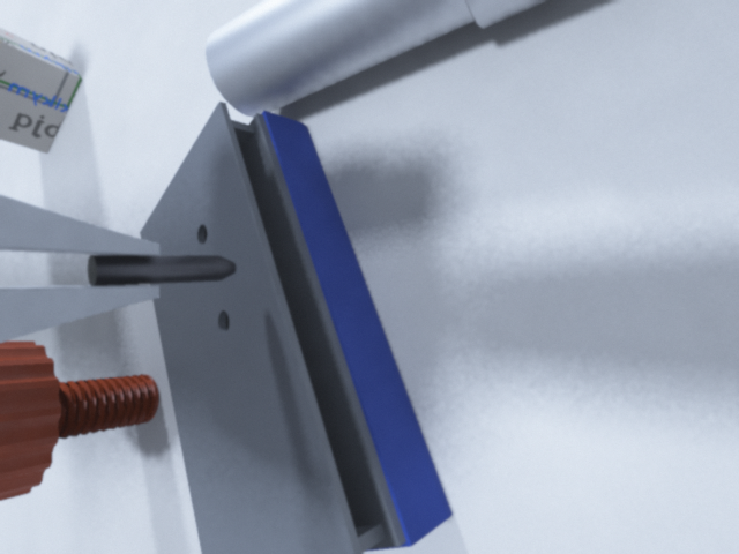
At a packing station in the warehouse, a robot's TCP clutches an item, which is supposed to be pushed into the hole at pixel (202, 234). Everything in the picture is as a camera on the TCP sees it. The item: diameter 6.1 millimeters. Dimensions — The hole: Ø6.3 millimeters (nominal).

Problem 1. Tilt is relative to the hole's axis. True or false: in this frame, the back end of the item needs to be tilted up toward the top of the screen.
True
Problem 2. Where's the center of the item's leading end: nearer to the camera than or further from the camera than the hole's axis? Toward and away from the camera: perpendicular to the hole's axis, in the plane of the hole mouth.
nearer
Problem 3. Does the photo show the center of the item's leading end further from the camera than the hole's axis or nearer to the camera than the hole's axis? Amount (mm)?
nearer, 30 mm
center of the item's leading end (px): [233, 268]
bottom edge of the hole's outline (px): [201, 245]
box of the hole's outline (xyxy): [197, 224, 207, 245]
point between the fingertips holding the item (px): [147, 270]
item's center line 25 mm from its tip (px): [117, 270]
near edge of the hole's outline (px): [207, 234]
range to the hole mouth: 13.7 cm
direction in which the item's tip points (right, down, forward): [0.68, -0.03, 0.73]
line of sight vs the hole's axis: 65°
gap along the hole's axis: 6 mm
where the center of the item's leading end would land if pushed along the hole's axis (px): [255, 268]
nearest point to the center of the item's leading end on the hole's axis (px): [181, 233]
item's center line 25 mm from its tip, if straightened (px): [117, 265]
